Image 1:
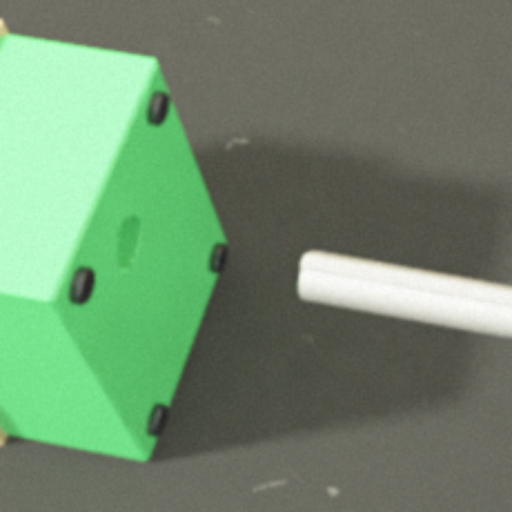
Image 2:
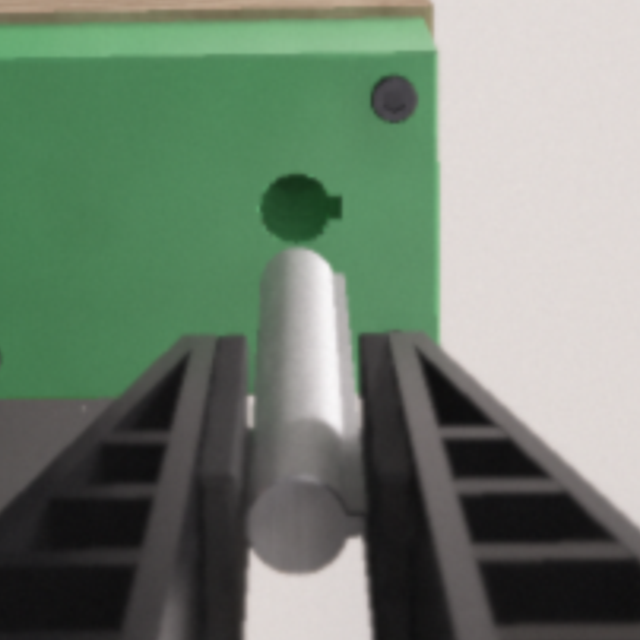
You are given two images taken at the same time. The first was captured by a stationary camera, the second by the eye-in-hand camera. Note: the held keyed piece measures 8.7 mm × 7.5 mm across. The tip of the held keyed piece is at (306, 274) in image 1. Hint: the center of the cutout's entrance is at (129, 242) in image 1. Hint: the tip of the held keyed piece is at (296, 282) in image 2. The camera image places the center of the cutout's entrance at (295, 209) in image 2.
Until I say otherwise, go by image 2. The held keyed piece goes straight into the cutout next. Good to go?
Yes. It's lined up and straight, so push it straight in.
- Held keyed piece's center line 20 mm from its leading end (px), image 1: (430, 297)
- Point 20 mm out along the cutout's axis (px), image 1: (249, 264)
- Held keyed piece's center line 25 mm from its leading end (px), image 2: (296, 366)
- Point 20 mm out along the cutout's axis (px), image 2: (296, 257)
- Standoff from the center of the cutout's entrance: 29.3 mm
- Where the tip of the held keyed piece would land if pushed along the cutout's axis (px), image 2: (295, 208)
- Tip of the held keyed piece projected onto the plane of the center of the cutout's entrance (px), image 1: (129, 242)
